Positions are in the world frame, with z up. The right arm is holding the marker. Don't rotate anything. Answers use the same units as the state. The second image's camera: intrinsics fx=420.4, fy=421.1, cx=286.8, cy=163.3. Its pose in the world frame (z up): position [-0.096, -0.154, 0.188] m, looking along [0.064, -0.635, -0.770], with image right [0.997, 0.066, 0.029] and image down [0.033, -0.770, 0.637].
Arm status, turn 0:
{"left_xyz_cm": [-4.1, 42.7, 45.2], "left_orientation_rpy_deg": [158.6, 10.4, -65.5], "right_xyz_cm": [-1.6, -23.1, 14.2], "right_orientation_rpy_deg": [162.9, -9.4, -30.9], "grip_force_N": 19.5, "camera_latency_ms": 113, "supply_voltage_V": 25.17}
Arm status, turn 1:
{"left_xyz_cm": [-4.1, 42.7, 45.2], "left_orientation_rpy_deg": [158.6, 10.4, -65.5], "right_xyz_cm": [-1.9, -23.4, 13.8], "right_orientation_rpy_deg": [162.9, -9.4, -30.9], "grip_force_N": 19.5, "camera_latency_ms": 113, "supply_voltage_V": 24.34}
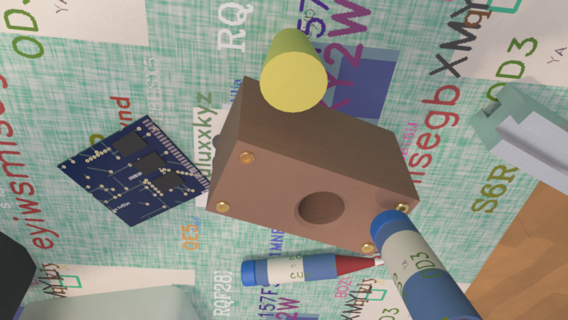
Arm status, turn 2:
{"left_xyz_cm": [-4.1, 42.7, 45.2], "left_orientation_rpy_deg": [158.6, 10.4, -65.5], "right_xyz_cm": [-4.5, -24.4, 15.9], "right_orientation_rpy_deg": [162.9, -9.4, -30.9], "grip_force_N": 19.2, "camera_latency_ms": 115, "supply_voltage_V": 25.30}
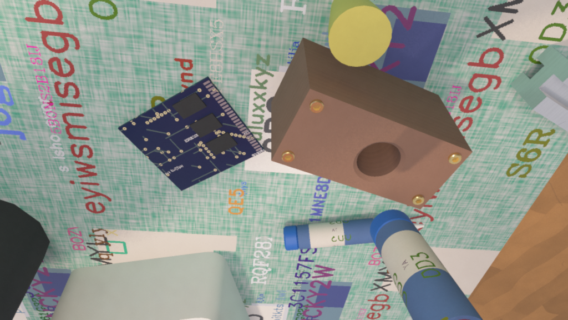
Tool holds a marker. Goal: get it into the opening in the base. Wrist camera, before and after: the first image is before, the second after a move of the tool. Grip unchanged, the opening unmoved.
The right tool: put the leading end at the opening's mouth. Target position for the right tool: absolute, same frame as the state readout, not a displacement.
[-4.3, -24.1, 12.4]
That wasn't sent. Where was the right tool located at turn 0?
[-1.6, -23.1, 14.2]
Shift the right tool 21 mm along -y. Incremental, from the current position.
[0.0, -2.1, 0.0]
